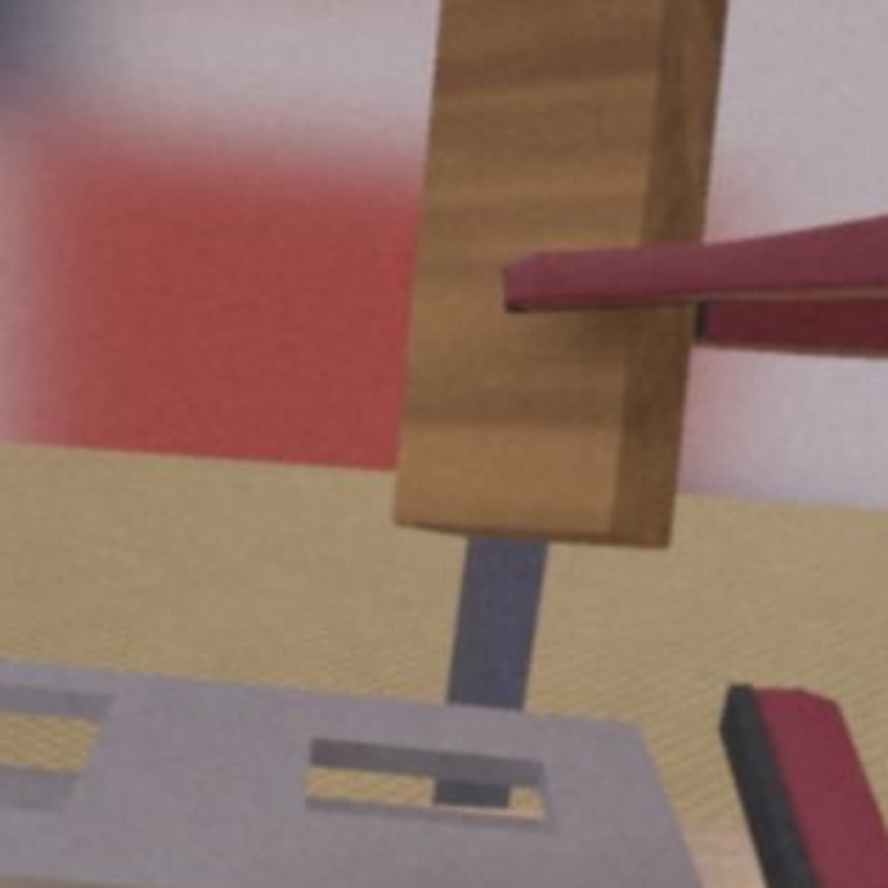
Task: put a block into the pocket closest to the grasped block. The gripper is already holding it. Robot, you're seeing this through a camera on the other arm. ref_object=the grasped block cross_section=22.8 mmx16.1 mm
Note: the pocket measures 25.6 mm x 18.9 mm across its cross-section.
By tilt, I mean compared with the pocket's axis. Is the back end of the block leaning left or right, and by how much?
Left, 2.4°

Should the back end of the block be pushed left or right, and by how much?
Right, 2.4°

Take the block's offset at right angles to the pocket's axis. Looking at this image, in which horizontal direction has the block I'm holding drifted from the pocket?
To the right.

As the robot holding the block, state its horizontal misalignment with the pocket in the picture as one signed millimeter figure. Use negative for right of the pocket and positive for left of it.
-6.7 mm

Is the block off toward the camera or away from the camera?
away from the camera

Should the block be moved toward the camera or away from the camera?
toward the camera

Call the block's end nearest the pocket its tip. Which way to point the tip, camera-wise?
Away from the camera.
